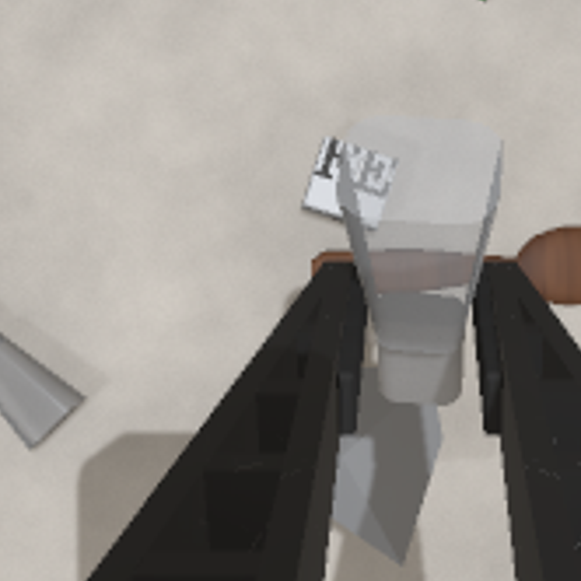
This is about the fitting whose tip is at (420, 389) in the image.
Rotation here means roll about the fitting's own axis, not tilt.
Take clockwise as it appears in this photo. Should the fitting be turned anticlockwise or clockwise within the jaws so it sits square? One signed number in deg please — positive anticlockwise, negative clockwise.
5
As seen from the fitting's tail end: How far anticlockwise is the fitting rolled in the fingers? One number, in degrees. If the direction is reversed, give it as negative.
-5
